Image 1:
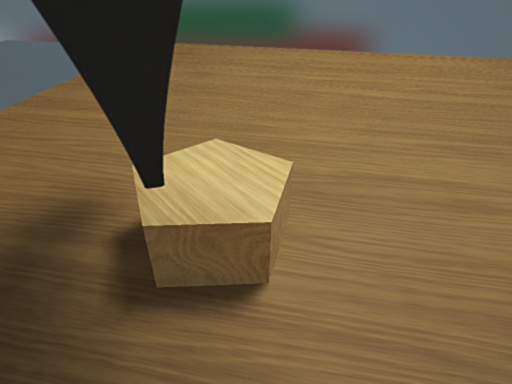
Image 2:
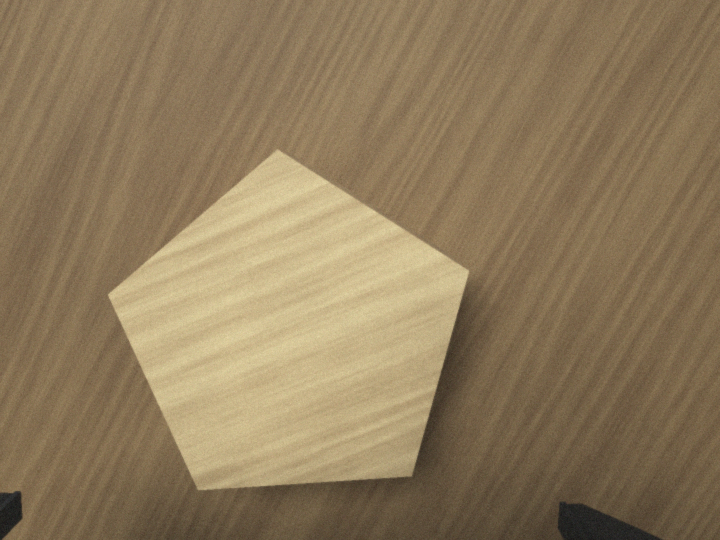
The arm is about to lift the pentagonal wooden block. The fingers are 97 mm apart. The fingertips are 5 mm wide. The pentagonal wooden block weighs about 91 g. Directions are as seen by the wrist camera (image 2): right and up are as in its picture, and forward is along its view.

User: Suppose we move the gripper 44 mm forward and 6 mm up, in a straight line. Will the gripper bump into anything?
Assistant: No

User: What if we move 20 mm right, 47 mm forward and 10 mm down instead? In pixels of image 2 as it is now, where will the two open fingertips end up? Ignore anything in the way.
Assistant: (196, 478) and (581, 485)

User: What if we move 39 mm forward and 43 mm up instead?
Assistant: (104, 268) and (510, 277)

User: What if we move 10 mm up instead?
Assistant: (22, 447) and (558, 457)
